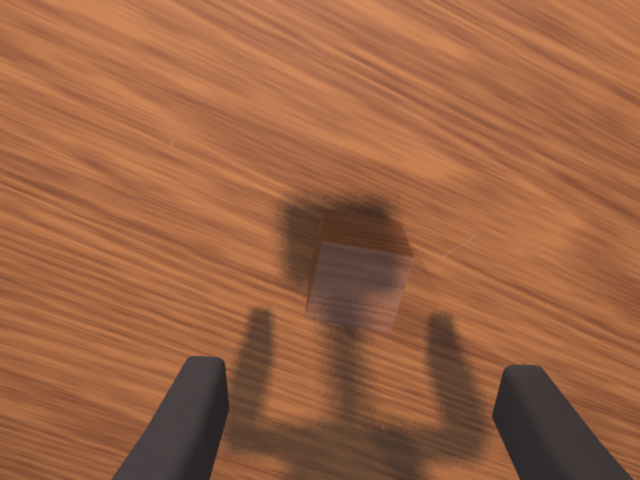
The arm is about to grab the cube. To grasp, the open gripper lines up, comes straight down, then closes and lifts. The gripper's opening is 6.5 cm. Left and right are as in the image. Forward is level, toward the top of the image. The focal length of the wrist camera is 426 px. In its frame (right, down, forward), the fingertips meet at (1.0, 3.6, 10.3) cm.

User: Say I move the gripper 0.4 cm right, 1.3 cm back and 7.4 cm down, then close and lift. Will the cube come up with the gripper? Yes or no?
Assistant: Yes

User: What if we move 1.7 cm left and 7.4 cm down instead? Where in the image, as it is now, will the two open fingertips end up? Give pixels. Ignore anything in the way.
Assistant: (223, 251) and (386, 255)

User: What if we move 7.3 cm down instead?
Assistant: (267, 253) and (431, 256)

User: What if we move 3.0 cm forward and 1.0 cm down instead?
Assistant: (224, 259) and (504, 266)

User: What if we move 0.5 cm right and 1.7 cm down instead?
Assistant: (260, 342) and (494, 348)
